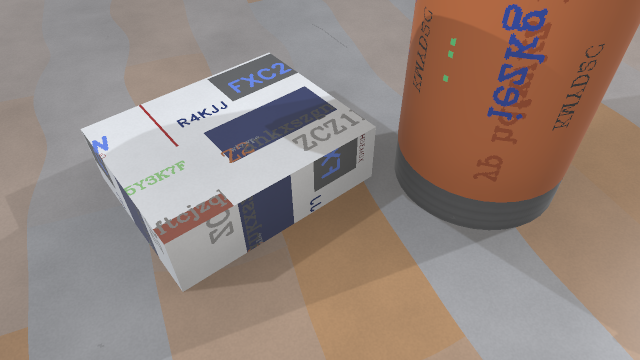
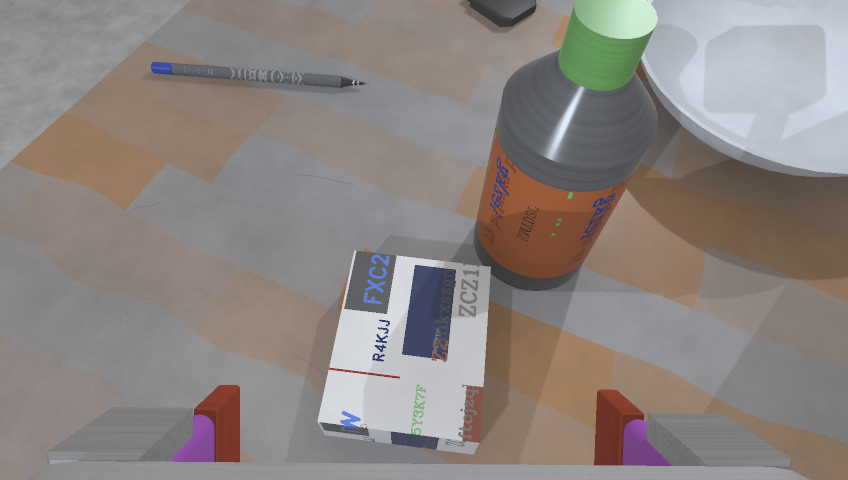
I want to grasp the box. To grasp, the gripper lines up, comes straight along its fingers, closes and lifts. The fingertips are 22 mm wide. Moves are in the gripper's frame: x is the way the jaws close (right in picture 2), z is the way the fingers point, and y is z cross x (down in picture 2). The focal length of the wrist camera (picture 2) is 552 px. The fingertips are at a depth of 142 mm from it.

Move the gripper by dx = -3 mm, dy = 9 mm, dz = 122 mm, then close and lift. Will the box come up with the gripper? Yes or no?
Yes

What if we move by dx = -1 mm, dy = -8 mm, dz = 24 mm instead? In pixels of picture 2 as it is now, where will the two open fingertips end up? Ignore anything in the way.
[261, 371] and [564, 375]

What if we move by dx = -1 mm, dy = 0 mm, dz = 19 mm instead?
[257, 405] and [570, 409]
